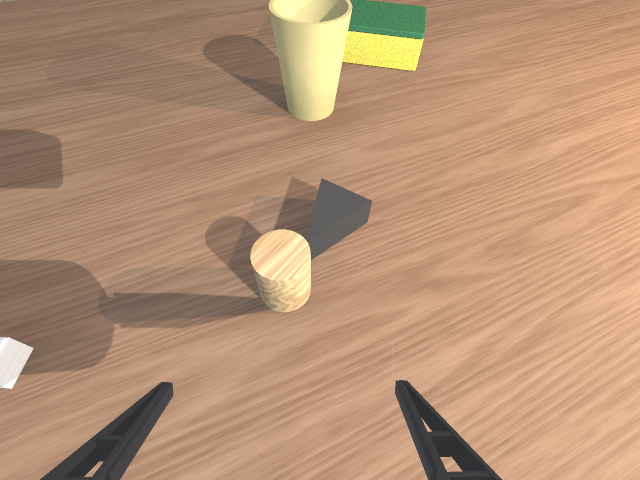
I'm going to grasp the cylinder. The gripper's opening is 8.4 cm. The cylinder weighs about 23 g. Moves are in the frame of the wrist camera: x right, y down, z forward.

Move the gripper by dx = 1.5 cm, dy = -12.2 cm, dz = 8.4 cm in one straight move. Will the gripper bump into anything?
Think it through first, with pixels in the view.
Path of the gripper's tip: (285, 387) to (322, 135)
Height above the table: 6.6 cm to 6.6 cm
Nothing is in the way.
Answer: No
